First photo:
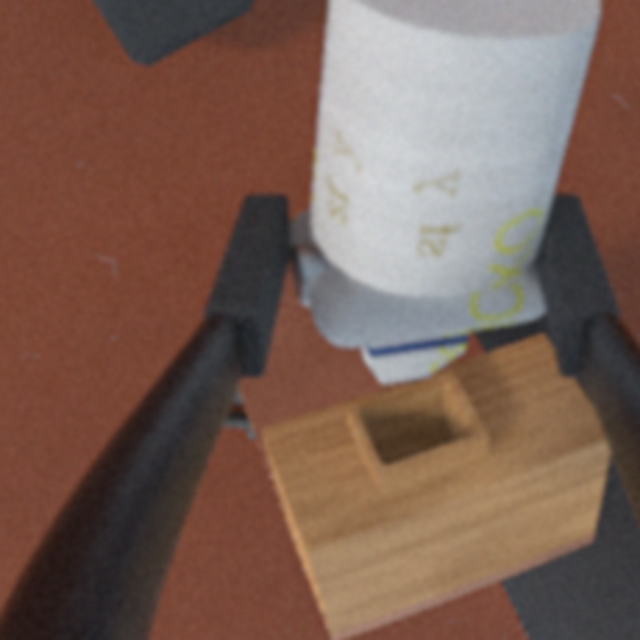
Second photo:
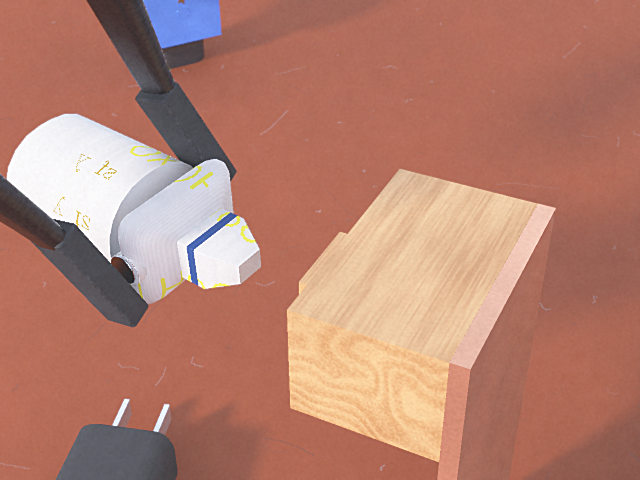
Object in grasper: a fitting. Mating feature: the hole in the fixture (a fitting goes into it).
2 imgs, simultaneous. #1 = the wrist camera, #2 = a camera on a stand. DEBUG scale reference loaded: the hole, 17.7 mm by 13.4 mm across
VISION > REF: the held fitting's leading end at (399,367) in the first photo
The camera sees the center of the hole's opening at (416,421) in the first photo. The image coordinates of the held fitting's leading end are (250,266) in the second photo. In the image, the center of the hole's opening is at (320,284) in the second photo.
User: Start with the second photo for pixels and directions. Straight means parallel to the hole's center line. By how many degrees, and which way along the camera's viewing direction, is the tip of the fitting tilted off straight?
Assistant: 7° toward the camera

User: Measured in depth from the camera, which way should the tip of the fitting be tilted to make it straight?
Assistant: Away from the camera

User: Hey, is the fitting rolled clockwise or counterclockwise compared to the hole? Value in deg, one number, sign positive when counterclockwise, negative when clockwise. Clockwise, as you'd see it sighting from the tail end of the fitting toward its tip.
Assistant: -3

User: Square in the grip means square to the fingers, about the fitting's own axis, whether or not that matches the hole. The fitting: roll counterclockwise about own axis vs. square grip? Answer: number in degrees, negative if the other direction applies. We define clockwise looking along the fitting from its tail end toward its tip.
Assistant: +19

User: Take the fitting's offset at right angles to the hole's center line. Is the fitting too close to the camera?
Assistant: Yes.

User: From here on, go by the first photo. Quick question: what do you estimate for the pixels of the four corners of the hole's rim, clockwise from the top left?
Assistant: (355,410), (447,378), (478,433), (382,467)

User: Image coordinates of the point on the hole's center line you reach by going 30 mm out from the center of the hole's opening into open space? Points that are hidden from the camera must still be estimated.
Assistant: (407,302)

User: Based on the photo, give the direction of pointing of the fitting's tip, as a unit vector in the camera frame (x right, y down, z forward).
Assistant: [-0.13, 0.76, 0.64]

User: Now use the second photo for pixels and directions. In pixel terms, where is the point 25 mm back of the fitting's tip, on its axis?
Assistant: (171,227)

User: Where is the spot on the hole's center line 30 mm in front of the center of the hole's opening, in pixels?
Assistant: (207,249)

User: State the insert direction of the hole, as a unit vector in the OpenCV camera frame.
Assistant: [0.90, 0.26, -0.36]

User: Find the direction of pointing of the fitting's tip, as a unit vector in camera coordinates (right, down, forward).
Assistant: [0.80, 0.38, -0.47]

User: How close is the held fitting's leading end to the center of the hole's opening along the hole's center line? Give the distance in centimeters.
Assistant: 1.69 cm

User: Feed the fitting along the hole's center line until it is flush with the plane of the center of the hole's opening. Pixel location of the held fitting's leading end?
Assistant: (315,287)

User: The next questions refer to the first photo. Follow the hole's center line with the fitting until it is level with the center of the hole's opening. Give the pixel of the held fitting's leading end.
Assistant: (405,430)
